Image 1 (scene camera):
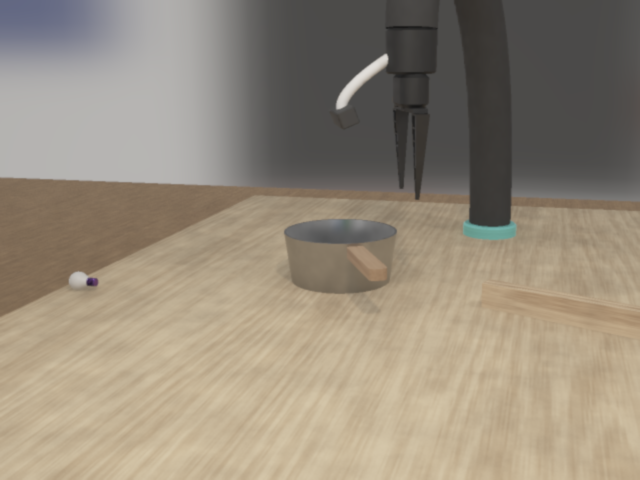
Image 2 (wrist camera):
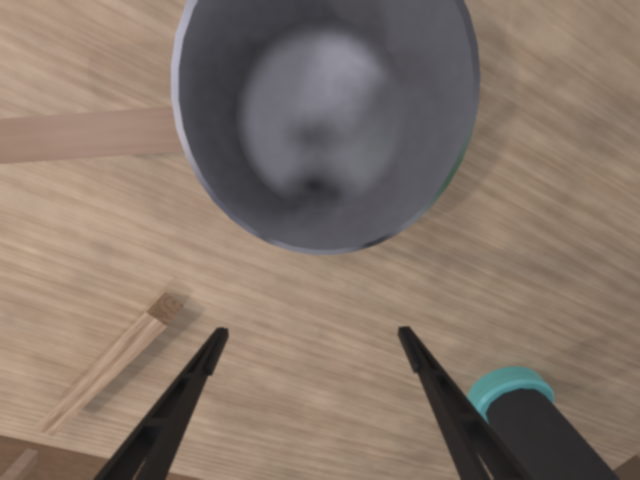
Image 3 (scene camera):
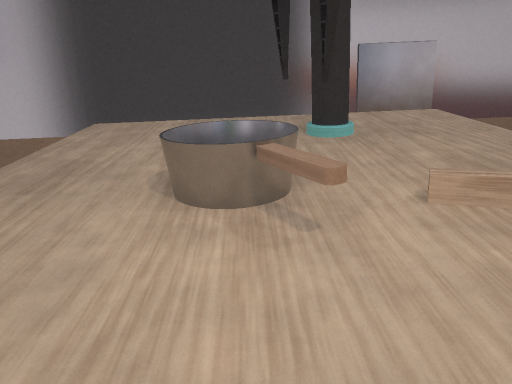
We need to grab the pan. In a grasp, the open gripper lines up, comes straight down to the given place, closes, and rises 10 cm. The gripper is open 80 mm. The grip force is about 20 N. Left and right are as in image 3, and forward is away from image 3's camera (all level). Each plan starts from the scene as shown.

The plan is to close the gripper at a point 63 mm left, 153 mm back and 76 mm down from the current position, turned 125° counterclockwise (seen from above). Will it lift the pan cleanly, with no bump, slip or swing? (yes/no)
no

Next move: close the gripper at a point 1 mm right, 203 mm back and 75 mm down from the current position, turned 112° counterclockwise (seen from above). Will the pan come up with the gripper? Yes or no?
No

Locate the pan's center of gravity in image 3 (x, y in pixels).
(233, 168)

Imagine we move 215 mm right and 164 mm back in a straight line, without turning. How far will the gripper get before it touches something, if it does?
All the way

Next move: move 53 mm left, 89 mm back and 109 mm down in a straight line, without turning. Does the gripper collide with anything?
Yes

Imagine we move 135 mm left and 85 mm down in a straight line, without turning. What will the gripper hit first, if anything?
The pan
